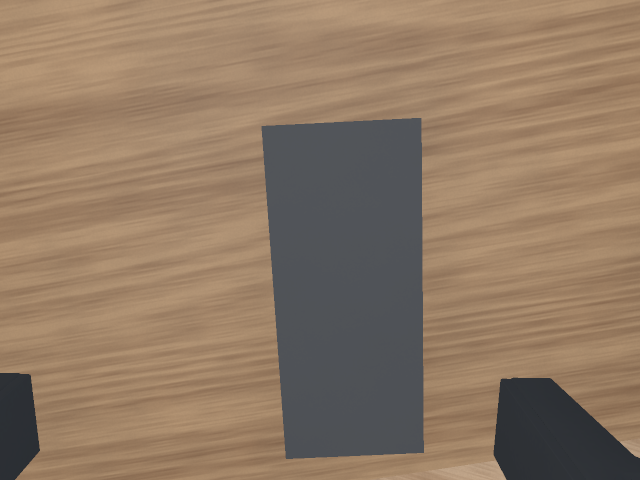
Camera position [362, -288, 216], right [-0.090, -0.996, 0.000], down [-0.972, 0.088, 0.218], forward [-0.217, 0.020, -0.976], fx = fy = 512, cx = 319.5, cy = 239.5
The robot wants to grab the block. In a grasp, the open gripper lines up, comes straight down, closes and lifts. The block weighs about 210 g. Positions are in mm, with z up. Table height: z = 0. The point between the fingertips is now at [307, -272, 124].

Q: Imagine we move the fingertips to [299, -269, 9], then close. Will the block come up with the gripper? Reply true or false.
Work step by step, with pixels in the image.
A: Open fingertips: [181, 279] and [397, 281]
Their height above the table: 9 mm
Way in: a finger hits the block at [408, 279].
Answer: false

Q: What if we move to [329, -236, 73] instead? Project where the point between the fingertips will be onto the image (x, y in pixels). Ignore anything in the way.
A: [150, 256]

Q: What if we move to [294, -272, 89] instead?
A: [285, 386]

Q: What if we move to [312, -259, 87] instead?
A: [229, 324]

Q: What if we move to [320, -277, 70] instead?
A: [294, 272]

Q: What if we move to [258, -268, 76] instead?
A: [288, 471]
